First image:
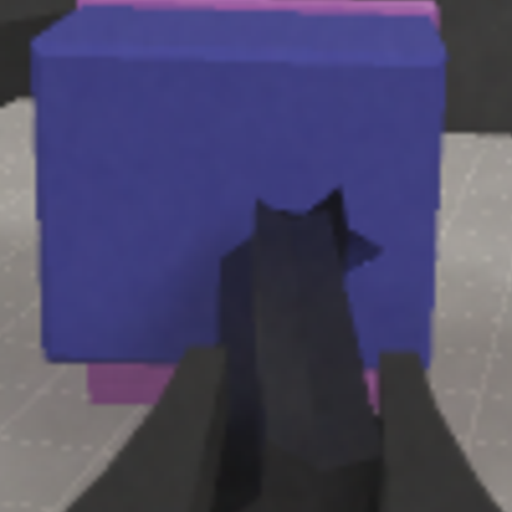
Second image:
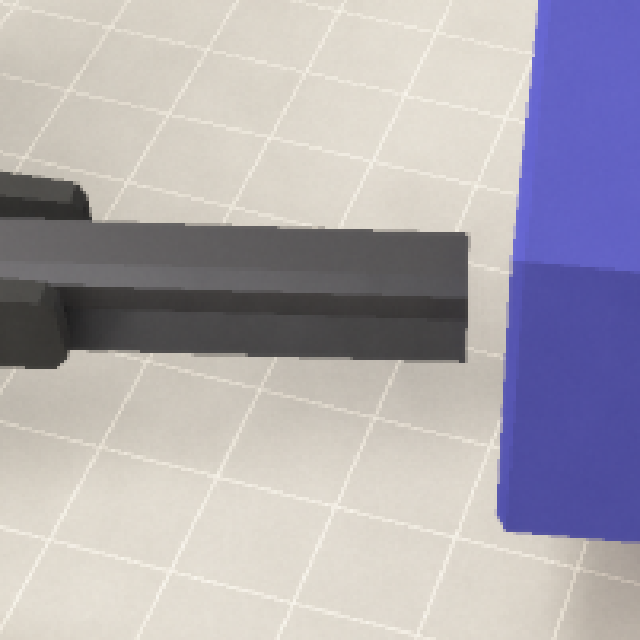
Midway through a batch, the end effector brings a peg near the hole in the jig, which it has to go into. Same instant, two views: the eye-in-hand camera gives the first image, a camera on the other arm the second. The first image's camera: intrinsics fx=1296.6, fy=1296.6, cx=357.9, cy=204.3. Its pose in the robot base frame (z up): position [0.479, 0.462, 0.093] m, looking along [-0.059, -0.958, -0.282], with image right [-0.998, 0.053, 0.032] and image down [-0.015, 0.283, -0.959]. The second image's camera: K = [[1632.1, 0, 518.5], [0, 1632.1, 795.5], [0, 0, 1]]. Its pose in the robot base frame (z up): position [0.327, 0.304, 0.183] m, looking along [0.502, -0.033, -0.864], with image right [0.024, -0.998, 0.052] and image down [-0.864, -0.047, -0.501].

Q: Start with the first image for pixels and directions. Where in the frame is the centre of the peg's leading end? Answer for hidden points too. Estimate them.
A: [282, 251]
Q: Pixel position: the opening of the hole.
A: [316, 251]
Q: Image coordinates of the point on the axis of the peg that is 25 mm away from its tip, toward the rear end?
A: [289, 325]
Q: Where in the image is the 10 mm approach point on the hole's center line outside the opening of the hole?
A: [314, 276]
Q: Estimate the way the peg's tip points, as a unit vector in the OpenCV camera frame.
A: [-0.09, -0.28, 0.95]
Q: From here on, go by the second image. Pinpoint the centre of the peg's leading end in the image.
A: [467, 298]
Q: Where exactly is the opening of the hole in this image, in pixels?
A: [510, 337]
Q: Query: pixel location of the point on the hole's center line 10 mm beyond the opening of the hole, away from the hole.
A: [427, 330]
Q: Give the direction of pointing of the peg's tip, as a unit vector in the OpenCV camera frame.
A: [1.00, 0.02, 0.05]
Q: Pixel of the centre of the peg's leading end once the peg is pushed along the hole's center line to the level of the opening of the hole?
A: [513, 302]
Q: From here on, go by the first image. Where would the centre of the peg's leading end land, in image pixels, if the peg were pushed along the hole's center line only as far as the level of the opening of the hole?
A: [284, 237]
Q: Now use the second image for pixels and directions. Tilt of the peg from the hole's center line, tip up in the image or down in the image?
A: Up
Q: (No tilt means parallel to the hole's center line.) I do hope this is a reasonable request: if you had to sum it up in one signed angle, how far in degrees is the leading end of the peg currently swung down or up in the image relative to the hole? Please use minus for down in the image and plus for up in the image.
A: +3°
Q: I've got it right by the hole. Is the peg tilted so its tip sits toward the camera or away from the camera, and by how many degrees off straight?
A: Tip away from the camera, 3°
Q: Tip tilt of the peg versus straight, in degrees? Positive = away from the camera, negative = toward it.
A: +3°
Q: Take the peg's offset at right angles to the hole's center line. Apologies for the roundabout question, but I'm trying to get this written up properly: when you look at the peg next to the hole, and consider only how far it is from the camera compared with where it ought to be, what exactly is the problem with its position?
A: It's too far from the camera
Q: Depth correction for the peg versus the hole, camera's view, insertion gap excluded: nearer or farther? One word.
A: nearer
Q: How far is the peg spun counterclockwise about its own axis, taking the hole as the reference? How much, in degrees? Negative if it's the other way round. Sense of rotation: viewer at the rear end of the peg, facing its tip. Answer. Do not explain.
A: -28
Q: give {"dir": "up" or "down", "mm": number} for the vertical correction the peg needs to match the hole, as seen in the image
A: {"dir": "down", "mm": 4.1}
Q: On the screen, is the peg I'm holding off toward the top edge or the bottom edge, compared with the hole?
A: top
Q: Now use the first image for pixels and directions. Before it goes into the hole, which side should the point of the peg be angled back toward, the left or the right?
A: It should be angled back toward the right.
